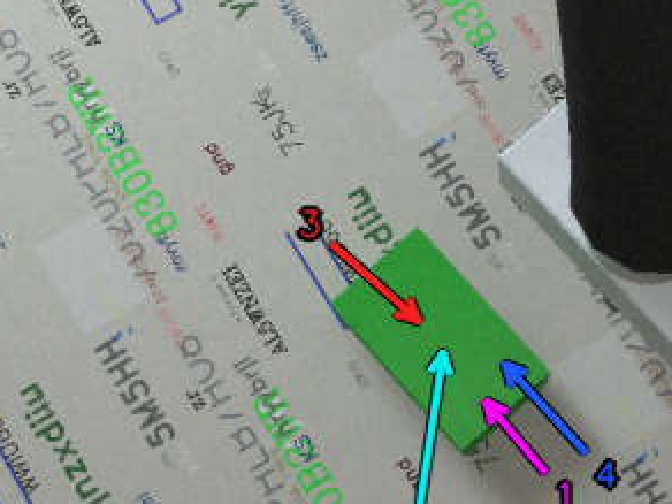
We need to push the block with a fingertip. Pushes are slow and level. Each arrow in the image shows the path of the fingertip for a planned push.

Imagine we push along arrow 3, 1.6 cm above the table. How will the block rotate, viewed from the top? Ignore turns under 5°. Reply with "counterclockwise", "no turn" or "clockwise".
no turn
